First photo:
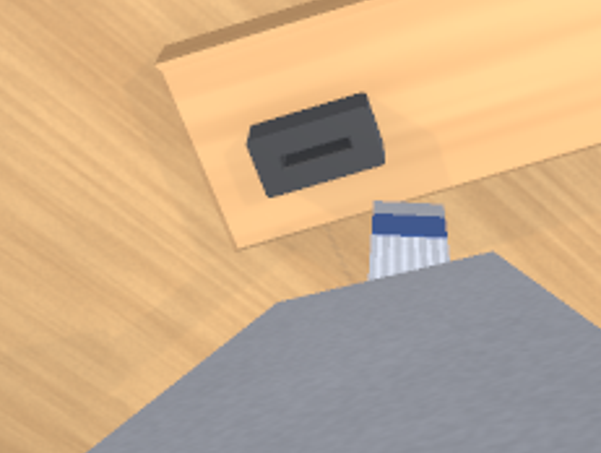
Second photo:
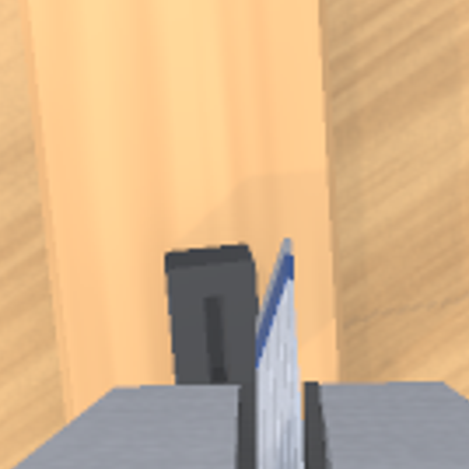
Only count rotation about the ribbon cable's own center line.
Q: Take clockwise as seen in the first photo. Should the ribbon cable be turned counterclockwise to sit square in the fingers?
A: yes
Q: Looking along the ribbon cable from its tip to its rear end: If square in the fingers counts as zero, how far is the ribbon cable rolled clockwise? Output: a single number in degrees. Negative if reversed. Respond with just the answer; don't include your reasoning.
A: -18
